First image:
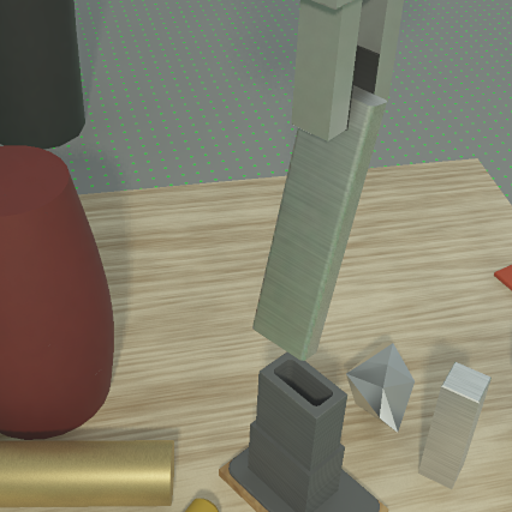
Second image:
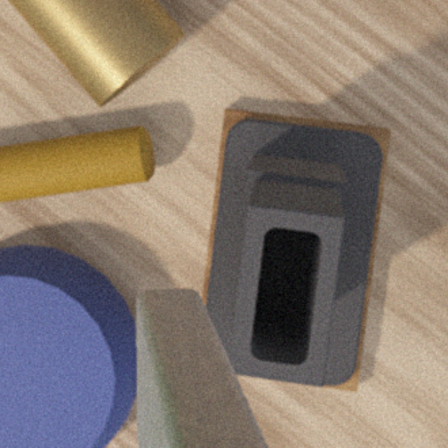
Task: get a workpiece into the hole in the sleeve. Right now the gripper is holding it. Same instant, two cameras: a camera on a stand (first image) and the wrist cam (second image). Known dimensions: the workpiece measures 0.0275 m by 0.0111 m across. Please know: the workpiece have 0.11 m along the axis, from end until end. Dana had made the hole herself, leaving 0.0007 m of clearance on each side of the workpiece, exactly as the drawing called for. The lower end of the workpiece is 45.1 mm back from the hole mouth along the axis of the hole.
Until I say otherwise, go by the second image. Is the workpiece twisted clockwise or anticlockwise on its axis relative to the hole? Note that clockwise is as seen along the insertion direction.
anticlockwise
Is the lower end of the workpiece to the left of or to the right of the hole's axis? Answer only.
left
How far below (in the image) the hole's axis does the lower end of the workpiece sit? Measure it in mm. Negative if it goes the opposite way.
2
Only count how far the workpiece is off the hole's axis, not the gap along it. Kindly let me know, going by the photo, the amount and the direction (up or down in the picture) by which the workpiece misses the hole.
Down, 2 mm
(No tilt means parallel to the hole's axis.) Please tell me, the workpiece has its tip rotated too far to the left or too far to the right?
Too far to the left.
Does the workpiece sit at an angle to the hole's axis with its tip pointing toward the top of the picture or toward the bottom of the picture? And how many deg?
up, 1 deg
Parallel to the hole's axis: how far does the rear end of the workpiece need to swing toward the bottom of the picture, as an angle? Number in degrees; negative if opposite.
-1
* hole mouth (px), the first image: (303, 382)
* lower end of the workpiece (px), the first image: (284, 339)
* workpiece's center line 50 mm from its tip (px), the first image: (310, 235)
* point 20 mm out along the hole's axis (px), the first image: (306, 352)
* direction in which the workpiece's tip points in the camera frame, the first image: [-0.21, 0.85, 0.48]
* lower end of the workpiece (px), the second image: (169, 367)
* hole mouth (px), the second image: (285, 296)
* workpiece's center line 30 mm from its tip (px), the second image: (187, 436)
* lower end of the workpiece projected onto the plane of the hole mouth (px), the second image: (194, 301)
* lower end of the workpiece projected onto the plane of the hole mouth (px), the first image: (278, 409)
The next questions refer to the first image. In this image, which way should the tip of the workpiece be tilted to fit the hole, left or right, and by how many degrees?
Right, 7 degrees
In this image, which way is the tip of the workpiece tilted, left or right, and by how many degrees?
Left, 7 degrees
